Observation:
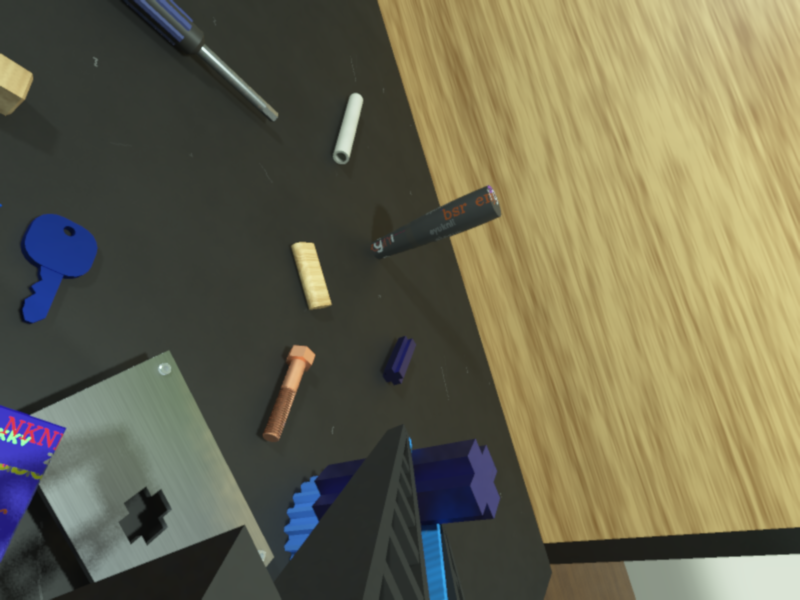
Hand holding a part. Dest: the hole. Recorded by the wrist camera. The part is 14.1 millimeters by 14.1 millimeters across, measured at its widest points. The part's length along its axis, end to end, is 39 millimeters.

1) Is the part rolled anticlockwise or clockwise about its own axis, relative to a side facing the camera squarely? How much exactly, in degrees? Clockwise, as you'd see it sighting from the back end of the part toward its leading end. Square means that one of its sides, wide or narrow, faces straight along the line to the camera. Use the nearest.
32 degrees anticlockwise

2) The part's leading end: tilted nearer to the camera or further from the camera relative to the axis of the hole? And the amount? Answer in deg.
0 degrees

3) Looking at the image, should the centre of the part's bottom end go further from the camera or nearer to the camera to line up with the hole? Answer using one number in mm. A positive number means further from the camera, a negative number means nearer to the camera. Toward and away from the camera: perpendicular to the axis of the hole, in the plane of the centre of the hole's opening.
3.3

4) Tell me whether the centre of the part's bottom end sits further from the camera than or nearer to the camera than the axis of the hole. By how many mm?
3.3 mm nearer

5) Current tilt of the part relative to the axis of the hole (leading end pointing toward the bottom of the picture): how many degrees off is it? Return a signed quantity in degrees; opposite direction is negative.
0

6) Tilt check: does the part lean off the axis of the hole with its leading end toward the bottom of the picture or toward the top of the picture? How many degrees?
0 degrees

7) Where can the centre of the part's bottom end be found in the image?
(332, 498)

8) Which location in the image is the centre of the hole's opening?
(146, 515)

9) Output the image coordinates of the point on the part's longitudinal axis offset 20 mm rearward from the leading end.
(403, 488)

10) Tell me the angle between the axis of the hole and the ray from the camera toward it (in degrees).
32

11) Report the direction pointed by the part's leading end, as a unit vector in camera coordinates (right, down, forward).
[-0.84, 0.30, 0.45]

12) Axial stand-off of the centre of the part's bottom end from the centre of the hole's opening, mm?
80.2 mm

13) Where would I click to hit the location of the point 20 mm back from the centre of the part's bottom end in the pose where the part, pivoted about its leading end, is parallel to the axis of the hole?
(403, 488)

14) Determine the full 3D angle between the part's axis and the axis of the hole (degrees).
0

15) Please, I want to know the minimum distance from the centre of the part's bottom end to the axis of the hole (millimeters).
4.1
